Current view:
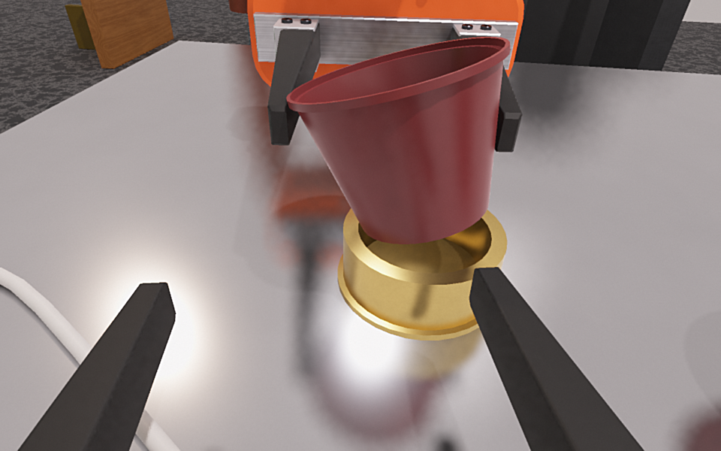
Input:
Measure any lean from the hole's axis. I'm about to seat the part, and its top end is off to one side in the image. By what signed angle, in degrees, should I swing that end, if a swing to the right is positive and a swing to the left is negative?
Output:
16.9°
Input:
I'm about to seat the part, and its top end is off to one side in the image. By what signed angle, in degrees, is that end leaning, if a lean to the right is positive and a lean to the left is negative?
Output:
-16.9°
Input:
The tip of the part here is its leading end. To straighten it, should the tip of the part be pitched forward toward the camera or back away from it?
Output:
The tip should be pitched back away from the camera.
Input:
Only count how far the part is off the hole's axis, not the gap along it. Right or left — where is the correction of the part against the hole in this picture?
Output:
Right
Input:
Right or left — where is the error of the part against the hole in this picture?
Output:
Left
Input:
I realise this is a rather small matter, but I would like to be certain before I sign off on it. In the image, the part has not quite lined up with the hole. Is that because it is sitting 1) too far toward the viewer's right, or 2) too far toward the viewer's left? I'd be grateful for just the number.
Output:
2
